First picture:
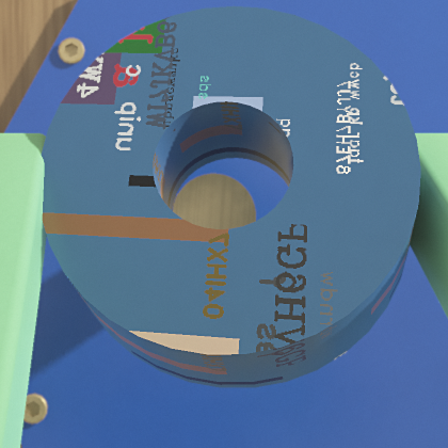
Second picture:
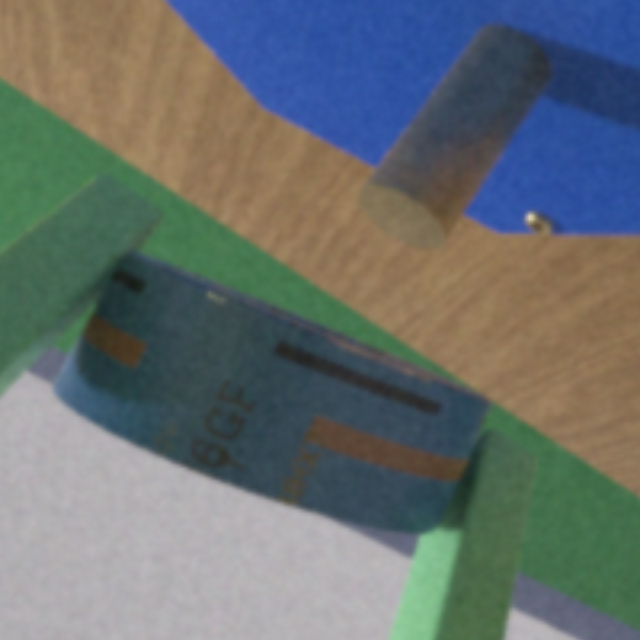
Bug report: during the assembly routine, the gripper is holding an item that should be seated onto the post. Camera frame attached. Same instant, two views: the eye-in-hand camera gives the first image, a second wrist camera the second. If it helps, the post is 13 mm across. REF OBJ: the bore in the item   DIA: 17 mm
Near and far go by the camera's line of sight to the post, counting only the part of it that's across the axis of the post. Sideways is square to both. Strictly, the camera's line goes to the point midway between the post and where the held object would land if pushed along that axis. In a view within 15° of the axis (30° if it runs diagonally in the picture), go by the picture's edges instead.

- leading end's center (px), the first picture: (233, 214)
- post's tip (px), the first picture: (214, 215)
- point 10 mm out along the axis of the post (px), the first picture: (221, 211)
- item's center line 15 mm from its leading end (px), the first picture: (223, 167)
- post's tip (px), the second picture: (401, 218)
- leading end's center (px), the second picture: (319, 328)
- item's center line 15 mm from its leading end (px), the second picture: (262, 444)
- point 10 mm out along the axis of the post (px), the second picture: (360, 276)
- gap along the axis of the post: 19 mm
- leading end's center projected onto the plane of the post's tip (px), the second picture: (400, 213)
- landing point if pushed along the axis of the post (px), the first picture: (218, 221)

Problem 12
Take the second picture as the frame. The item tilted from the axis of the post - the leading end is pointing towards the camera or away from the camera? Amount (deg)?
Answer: towards, 20°

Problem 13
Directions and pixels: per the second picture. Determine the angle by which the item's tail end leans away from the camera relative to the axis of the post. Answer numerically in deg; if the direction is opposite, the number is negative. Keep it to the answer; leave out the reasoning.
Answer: 20

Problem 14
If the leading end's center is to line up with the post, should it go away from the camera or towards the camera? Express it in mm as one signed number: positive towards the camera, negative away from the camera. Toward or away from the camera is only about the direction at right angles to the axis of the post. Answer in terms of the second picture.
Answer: -1

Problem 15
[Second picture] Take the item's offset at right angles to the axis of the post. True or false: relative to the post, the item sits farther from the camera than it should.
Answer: False

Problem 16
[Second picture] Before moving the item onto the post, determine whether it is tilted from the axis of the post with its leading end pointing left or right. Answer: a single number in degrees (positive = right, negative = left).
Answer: -9

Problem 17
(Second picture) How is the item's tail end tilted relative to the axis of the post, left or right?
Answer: right

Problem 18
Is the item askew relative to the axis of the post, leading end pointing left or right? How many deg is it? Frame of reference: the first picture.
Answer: right, 11°

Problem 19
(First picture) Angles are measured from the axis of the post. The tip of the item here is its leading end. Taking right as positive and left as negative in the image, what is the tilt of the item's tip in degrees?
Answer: 11°

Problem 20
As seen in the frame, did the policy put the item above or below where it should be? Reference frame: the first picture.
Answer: Below
